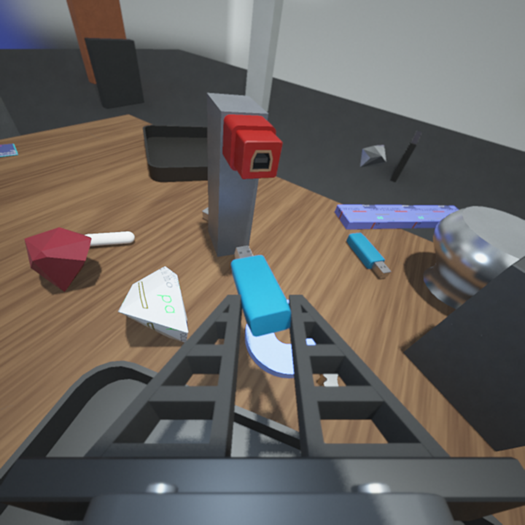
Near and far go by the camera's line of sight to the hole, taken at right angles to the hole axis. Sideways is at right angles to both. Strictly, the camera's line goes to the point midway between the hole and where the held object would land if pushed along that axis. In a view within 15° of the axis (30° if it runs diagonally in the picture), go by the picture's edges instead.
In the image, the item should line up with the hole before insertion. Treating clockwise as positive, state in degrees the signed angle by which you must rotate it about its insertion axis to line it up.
+7°

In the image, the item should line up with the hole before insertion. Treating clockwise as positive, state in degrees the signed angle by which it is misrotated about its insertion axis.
-7°

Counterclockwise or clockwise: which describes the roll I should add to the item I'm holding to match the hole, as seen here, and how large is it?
Clockwise, 7°.

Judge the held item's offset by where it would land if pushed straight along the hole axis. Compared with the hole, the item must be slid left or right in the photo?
Right

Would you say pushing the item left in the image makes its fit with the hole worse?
Yes

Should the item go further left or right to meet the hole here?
right

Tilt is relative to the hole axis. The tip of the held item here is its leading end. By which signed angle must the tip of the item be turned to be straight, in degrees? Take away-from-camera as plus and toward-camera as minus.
-16°

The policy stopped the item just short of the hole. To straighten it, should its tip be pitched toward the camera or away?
Its tip should be pitched toward the camera.

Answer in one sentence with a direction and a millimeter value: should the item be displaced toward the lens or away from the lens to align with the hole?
It should be displaced 20 mm toward the lens.
